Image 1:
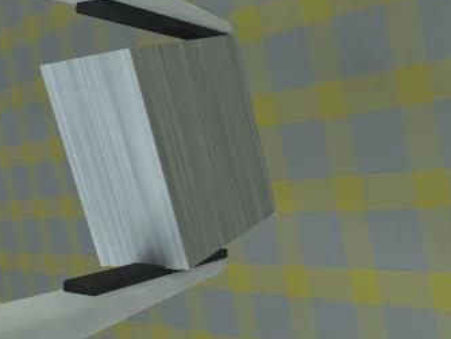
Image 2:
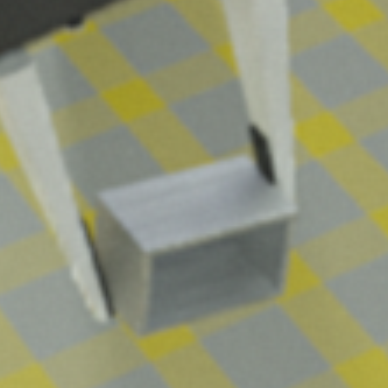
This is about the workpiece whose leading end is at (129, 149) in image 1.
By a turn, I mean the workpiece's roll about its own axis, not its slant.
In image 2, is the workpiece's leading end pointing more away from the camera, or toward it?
Toward
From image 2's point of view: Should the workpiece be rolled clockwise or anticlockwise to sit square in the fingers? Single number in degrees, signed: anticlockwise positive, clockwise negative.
+17
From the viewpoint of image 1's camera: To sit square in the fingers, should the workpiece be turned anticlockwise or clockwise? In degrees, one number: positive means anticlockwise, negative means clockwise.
-17
